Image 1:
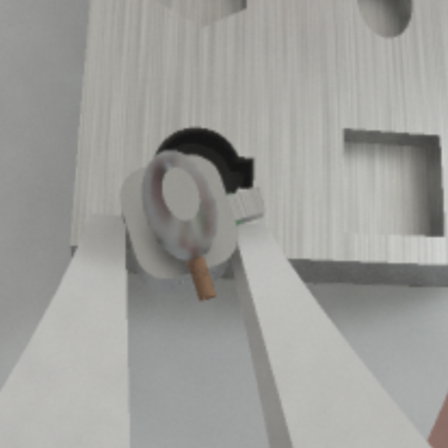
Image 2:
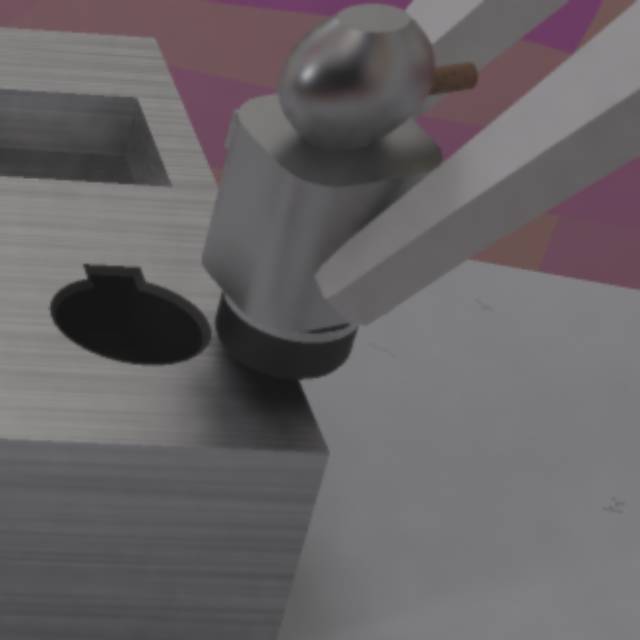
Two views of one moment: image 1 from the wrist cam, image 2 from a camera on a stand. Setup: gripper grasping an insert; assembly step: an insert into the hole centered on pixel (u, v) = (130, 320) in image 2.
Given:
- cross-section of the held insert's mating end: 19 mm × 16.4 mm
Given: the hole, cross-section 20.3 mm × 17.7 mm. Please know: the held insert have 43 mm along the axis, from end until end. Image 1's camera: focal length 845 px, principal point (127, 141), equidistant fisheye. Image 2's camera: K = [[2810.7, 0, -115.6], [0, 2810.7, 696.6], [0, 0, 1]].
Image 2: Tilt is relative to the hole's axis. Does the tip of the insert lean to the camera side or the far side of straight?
It leans to the far side, by 4°.

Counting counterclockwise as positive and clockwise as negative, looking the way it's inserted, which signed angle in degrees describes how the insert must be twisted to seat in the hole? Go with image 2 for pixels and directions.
-20°

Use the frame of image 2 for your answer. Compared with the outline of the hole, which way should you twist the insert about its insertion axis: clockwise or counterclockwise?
Twist it clockwise.

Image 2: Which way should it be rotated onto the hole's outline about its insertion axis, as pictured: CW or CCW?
CW

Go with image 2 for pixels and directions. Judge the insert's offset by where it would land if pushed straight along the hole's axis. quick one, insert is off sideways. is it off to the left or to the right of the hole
to the right

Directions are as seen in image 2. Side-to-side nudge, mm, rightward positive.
-17.7 mm
